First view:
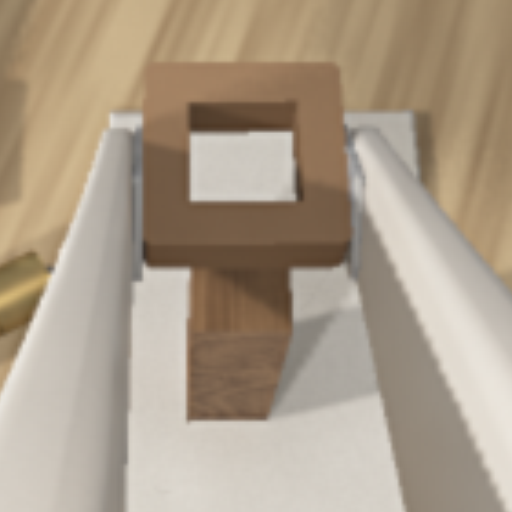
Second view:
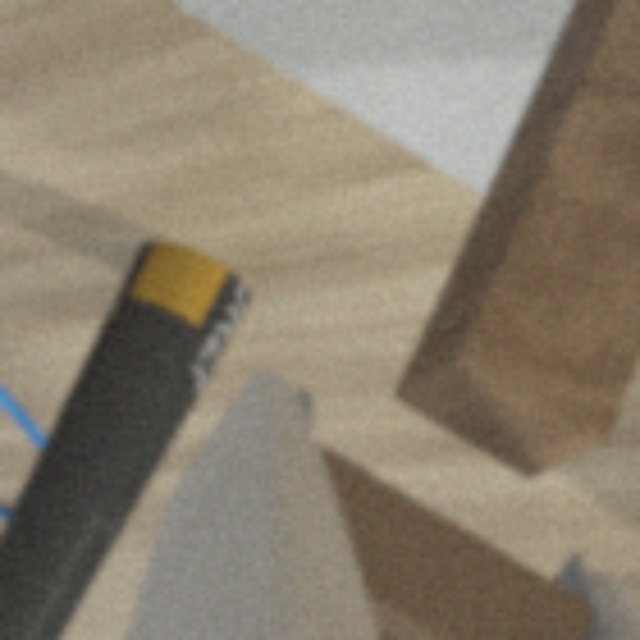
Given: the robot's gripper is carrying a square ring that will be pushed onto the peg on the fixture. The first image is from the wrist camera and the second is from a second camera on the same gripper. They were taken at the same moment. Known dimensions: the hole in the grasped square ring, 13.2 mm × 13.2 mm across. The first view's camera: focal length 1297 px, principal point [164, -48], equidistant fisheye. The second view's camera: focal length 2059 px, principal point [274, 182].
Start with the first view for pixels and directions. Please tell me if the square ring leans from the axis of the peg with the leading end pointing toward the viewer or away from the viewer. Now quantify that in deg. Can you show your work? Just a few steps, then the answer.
If it were straight, the square ring would be seen about 25° from end-on
It's seen about 25° from end-on
Its back end leans 25 - 25 = 0°
Answer: 0°

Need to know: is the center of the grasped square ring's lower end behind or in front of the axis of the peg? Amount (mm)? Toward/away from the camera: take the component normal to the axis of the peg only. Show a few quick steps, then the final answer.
The first view: leading end at [241, 179], peg at [241, 284]
The second view: leading end at [395, 554], peg at [496, 419]
Let g be the gap along the axis, d the offset away from the first view's camera, and s the offset to the right in the first view
s ≈ -1.8 mm
In the first view it looks 12.9 mm out along the axis: 0.36 g + 0.93 d + 0.01 s = 12.9
In the second view it looks 12.7 mm out along the axis: 0.91 g + 0.37 d - 0.18 s = 12.7
Solving: g = 9.4 mm, d = 10.2 mm
Answer: Behind, 10.2 mm

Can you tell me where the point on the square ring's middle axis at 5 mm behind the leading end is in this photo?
[243, 162]

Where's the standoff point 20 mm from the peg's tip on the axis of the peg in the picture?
[250, 222]

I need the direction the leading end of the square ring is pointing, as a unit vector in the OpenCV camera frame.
[0.00, 0.58, 0.82]

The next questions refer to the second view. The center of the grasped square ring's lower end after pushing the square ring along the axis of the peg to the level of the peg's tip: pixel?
[440, 452]

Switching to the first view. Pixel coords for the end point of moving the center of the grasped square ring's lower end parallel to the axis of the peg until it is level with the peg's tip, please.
[237, 210]
